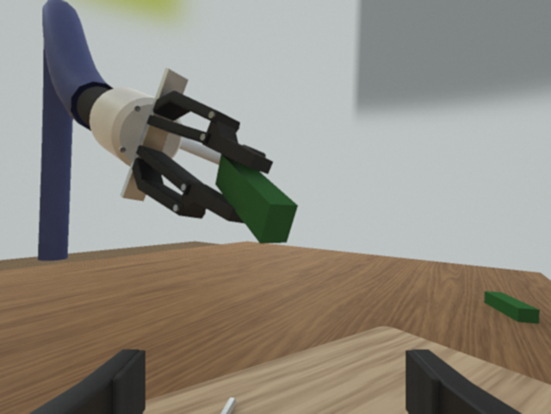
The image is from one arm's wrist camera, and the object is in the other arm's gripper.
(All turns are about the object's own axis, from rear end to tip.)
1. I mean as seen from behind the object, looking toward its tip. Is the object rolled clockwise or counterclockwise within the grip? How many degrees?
14 degrees clockwise
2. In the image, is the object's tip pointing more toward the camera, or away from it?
toward
